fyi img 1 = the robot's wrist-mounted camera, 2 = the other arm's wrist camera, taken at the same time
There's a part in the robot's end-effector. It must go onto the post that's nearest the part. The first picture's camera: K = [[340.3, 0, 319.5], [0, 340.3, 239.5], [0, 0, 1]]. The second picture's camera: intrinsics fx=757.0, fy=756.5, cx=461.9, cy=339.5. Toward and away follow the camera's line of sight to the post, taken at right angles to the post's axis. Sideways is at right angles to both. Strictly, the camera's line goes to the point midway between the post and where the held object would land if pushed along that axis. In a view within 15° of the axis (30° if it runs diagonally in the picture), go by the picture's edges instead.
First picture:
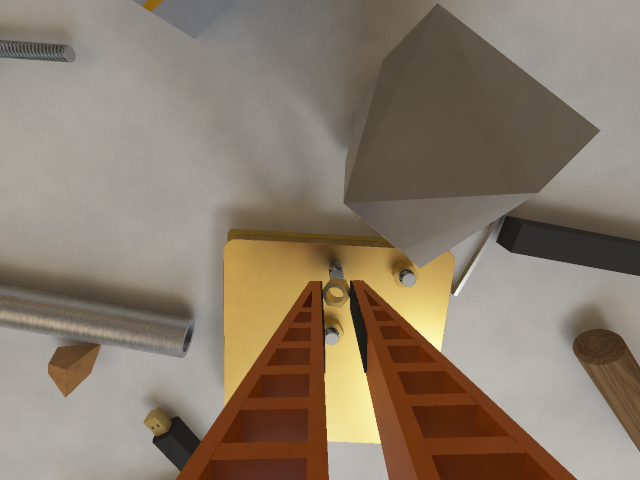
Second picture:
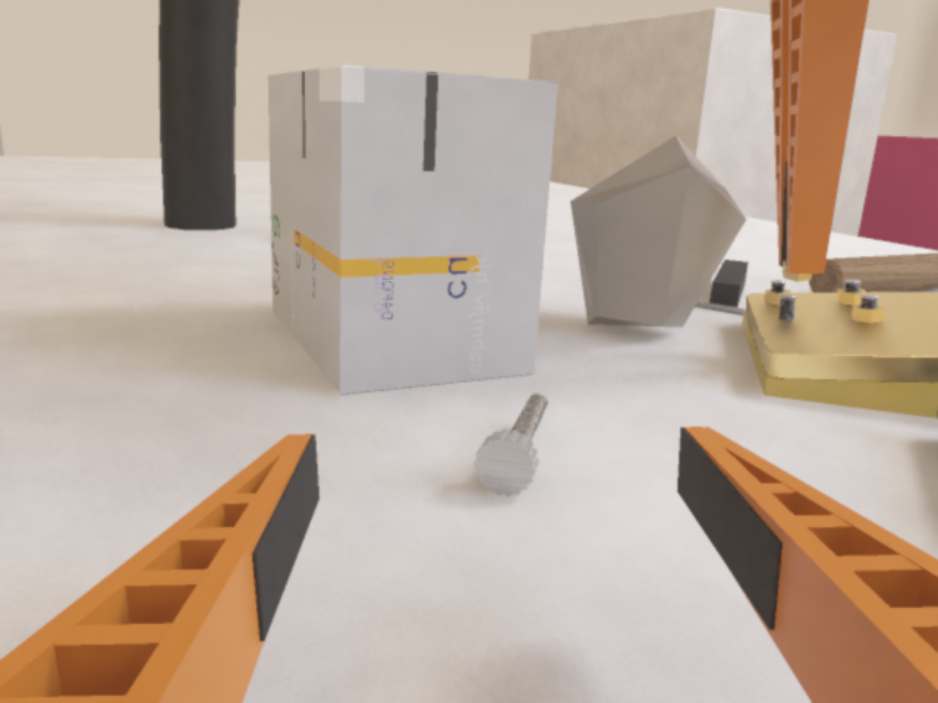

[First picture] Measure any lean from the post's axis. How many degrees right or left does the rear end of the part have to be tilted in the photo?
16° right.
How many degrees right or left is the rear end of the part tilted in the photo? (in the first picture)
16° left.
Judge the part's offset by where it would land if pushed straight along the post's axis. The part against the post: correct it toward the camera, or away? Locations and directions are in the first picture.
toward the camera
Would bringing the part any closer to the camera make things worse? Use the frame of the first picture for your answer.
No
